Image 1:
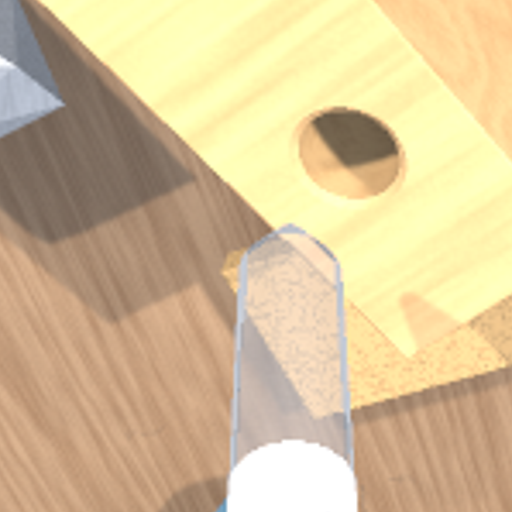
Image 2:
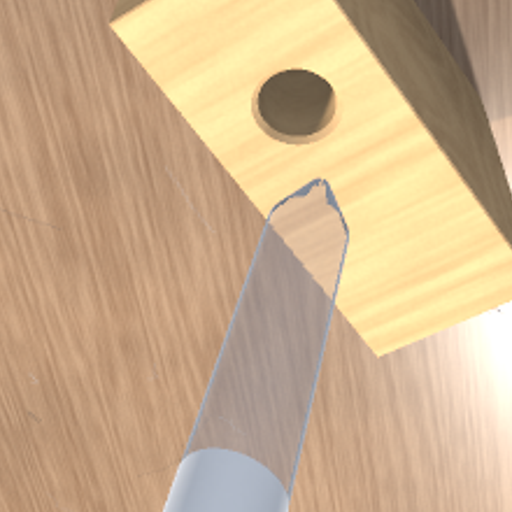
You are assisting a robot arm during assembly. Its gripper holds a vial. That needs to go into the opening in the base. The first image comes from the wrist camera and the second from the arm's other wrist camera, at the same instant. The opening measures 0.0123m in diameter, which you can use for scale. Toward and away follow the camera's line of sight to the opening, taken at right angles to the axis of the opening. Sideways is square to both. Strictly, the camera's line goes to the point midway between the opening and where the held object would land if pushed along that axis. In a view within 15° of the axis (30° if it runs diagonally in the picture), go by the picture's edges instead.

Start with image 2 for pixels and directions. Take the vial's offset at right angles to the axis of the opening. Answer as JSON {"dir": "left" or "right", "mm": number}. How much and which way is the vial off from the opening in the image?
{"dir": "right", "mm": 3}
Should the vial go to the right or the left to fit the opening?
It should go to the left.
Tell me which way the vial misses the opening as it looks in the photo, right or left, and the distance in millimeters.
Right, 3 millimeters
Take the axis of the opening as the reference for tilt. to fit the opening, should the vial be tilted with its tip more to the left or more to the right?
left
